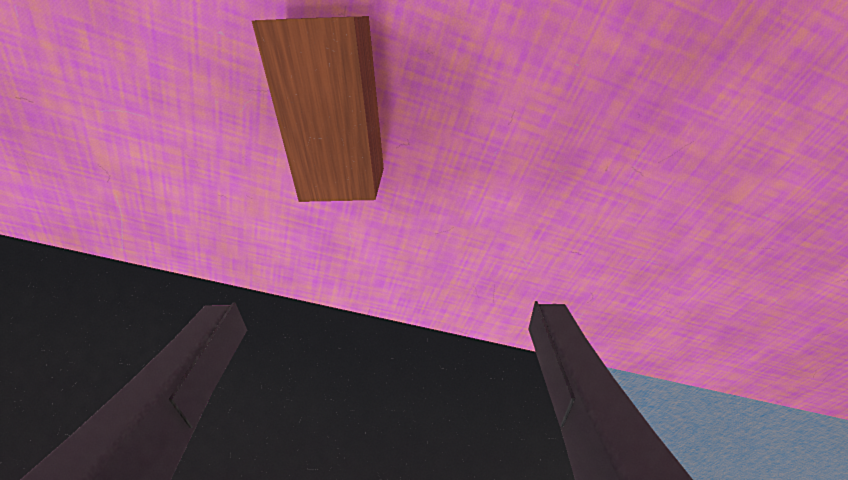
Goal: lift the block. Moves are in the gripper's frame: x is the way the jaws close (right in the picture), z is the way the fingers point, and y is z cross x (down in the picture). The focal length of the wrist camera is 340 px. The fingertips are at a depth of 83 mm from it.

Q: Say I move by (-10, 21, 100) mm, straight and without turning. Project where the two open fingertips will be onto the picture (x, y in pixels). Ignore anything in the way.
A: (320, 203) and (455, 202)

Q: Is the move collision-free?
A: Yes.
